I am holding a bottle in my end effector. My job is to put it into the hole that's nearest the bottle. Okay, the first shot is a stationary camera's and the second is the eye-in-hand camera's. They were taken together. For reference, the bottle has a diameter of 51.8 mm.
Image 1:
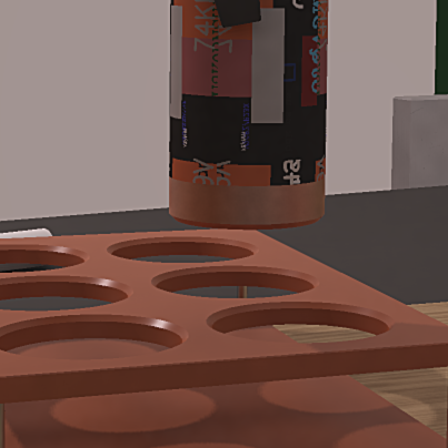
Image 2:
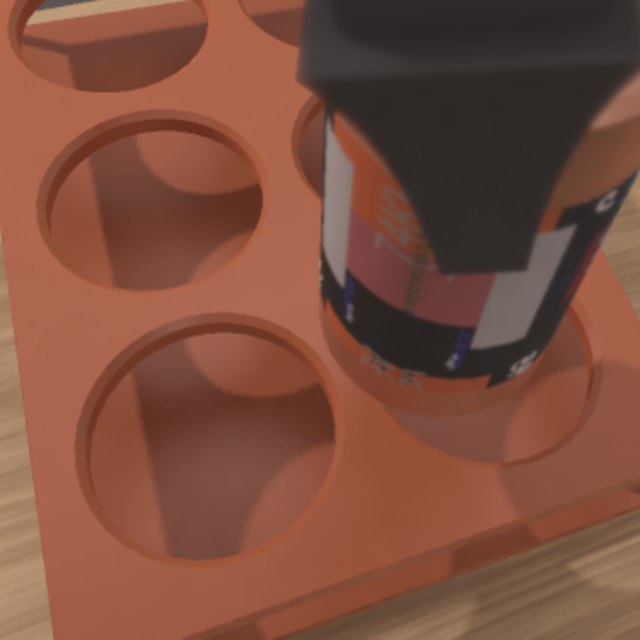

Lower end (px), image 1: x=246, y=218
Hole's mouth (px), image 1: x=300, y=321
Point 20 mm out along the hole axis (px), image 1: x=301, y=263
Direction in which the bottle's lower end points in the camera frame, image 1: [-0.02, 1.00, 0.09]
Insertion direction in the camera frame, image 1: [-0.02, 1.00, 0.09]
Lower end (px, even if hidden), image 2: x=434, y=310
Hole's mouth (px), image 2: x=485, y=349
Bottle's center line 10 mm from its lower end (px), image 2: x=439, y=288
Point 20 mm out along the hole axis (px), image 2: x=499, y=314
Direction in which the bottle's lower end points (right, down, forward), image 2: [-0.11, 0.55, 0.83]
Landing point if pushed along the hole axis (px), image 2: x=416, y=377
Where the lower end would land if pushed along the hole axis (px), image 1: x=245, y=326
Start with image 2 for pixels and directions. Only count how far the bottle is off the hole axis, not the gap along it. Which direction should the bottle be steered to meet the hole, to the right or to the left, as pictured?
It should be steered to the right.
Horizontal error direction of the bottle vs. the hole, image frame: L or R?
L
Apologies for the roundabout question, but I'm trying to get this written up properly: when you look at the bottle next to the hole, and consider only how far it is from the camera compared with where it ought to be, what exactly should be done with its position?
Move it farther from the camera
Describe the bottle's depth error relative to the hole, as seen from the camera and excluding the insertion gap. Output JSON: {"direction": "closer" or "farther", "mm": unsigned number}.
{"direction": "closer", "mm": 14.3}
